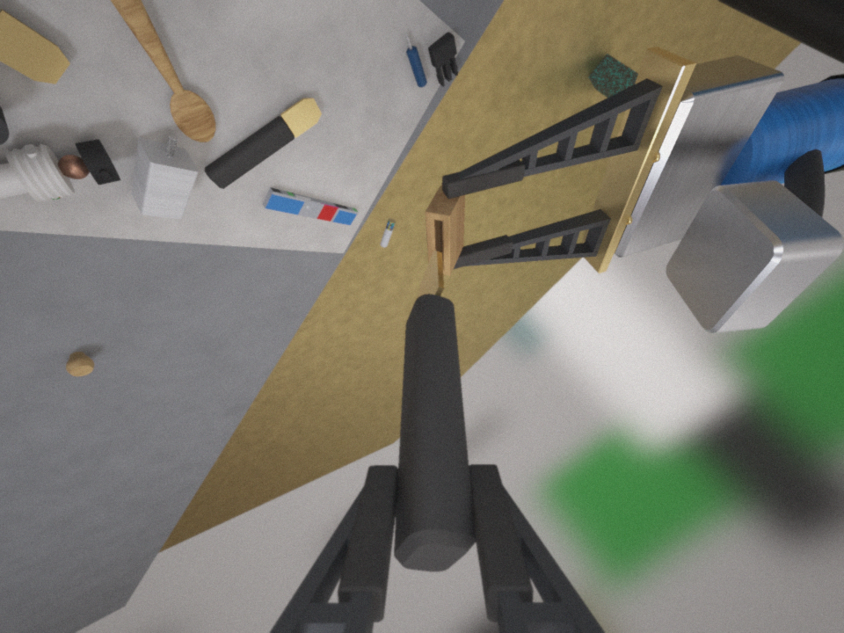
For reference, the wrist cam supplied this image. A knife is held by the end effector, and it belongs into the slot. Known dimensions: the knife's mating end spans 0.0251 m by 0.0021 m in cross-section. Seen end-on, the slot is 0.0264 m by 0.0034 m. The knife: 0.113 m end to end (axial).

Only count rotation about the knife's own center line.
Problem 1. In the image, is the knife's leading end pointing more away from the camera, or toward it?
Away
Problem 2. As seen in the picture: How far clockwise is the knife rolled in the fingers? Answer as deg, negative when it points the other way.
+20.1
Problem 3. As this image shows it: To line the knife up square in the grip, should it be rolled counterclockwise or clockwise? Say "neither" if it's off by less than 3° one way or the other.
Counterclockwise
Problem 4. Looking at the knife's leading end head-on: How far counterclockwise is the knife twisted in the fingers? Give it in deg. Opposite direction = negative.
+20.1
